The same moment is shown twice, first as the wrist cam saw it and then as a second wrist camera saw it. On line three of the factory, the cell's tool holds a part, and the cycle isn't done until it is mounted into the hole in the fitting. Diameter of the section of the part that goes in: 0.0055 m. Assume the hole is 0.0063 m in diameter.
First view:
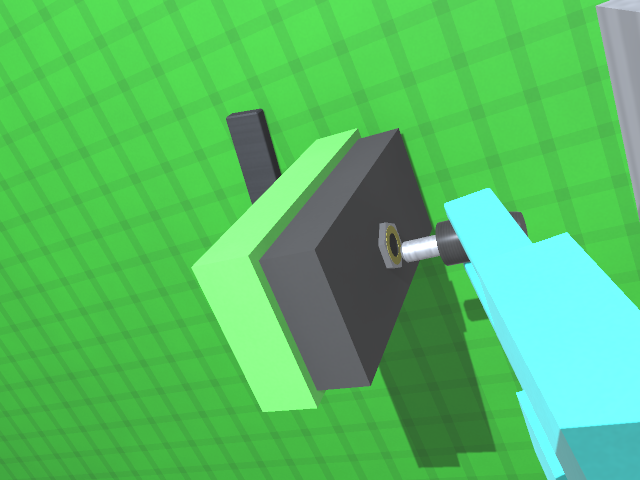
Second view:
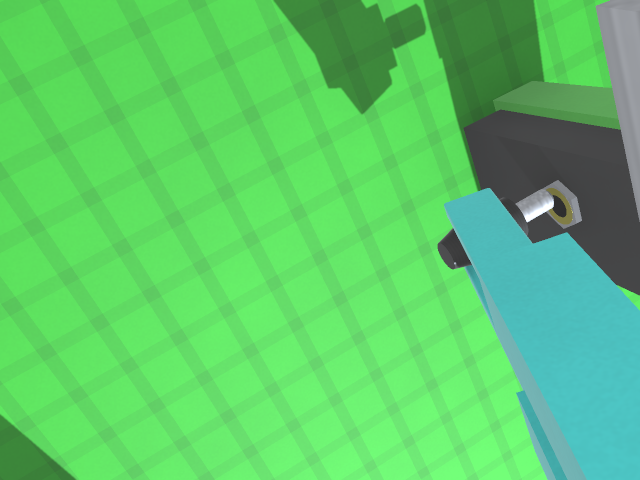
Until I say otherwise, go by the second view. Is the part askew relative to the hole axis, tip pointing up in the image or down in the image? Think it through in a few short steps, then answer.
Tip at (548, 197)
30 mm back along its center line: (449, 254)
If it were straight, that would be at (448, 250)
The difference has a component of 3.6 px down in the image
At about 4.12 px/mm, that's 3.6 / 4.12 = 0.9 mm
Its rear end leans asin(0.9 / 30) = 2° that way, so its tip points up in the image
Answer: Up
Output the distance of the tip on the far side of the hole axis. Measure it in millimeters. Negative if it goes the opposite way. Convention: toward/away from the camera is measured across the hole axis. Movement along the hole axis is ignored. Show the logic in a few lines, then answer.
The second view: tip at (548, 197), hole at (558, 206)
The first view: tip at (403, 252), hole at (393, 245)
Let g be the gap along the axis, d the offset away from the second view's camera, and s the offset downward in the second view
s ≈ -3.1 mm
In the second view it looks 0.8 mm out along the axis: 0.87 g + 0.49 d + 0.01 s = 0.8
In the first view it looks 2.4 mm across the axis (down is positive): -0.82 d - 0.57 s = 2.4
Solving: g = 1.4 mm, d = -0.8 mm
Answer: -0.8
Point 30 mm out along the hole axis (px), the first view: (510, 222)
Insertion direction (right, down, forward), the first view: [-0.88, 0.18, 0.44]
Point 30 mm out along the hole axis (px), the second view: (458, 259)
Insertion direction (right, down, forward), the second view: [0.88, -0.44, 0.18]
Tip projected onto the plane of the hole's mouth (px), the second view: (553, 194)
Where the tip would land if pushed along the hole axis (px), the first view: (398, 253)
